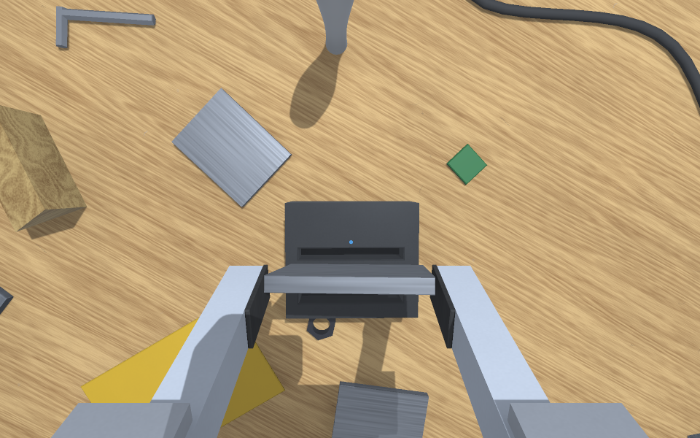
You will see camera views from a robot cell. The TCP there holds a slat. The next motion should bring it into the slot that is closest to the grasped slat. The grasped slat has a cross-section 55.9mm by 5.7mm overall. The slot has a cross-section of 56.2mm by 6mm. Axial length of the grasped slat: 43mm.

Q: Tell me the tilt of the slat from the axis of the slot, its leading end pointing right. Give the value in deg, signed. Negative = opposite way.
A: 6
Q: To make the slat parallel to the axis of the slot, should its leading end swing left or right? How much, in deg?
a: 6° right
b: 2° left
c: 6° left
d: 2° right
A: c
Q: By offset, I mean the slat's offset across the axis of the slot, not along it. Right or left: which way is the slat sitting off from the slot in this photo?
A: right
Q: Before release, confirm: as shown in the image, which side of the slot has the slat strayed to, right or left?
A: Right
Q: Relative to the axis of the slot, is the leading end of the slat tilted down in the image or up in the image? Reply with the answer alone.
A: Down
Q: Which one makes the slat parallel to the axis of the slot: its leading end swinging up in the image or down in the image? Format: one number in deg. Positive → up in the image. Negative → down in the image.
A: 5
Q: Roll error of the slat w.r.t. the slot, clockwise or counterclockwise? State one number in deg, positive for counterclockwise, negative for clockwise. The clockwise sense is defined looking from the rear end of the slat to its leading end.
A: 0
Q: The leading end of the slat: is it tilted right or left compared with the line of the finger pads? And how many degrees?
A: 4° right
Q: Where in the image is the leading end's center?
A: [356, 270]
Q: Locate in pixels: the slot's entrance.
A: [351, 254]
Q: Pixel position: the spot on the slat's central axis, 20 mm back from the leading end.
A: [353, 276]
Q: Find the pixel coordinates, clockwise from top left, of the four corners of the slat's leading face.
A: [291, 263], [422, 264], [422, 278], [291, 276]
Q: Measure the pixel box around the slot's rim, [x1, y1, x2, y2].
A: [298, 248, 403, 259]
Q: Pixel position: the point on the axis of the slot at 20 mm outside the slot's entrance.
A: [352, 260]
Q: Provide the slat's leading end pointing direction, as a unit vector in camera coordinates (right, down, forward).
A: [0.08, 0.01, 1.00]
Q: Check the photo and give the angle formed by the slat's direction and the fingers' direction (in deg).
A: 21
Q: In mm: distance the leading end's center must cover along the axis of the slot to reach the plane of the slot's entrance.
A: Can't tell exactly when looking along the axis: about 36 to 60 mm. A look from the side would settle it.
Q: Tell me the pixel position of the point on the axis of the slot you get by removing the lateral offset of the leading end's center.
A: [353, 270]
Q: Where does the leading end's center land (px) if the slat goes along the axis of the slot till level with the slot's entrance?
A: [353, 254]
